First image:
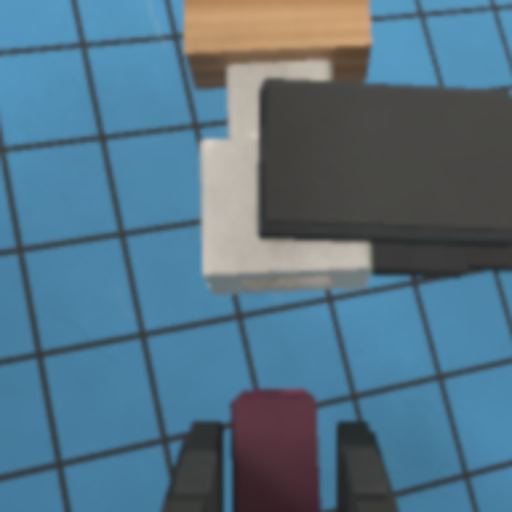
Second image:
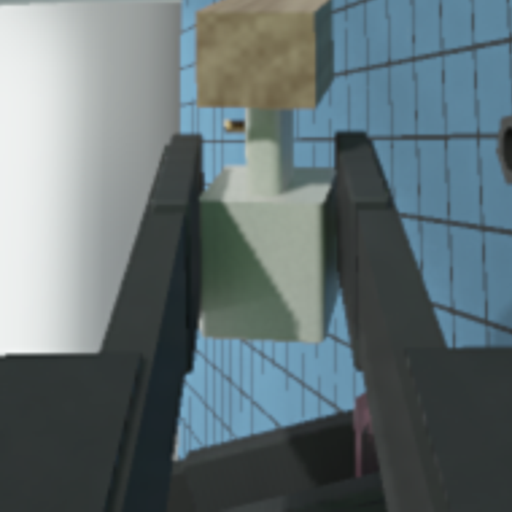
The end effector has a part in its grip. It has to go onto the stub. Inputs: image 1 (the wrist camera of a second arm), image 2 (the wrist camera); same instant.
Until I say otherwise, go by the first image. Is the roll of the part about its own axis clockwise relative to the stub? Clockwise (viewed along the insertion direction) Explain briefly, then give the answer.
Across its leading end, its midline runs from [207, 285] to [370, 278]
Matched to the stub, that would run from [207, 283] to [368, 280]
So it's rolled about 9° clockwise
=> yes
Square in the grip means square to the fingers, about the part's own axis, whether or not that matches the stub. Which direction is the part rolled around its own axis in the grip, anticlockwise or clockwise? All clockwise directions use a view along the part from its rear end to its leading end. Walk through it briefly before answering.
Across its leading end, its midline runs from [207, 285] to [370, 278]
Square in the fingers, that would run from [207, 283] to [368, 280]
So it's rolled about 9° clockwise
=> clockwise
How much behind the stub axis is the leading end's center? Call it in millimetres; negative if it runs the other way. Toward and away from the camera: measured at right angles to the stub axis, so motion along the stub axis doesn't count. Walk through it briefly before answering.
The first image: leading end at [288, 282], stub at [272, 389]
The second image: leading end at [273, 313], stub at [379, 403]
Let g be the gap along the axis, d the offset away from the first image's camera, and s the offset to the right in the first image
s ≈ 2.9 mm
In the first image it looks 14.3 mm out along the axis: 1.0 g - 0.07 d = 14.3
In the second image it looks -14.7 mm across the axis (right is positive): 1.0 d - 0.05 s = -14.7
Solving: g = 13.3 mm, d = -14.6 mm
=> -14.6
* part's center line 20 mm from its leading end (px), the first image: [282, 142]
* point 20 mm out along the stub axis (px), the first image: [267, 253]
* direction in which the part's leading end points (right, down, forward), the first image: [0.04, 0.96, -0.29]
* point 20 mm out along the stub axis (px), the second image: [376, 261]
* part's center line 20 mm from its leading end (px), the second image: [271, 171]
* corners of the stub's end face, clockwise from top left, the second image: [365, 391], [388, 391], [394, 416], [371, 416]
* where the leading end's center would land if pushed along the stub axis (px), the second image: [275, 407]
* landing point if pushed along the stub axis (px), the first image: [292, 380]
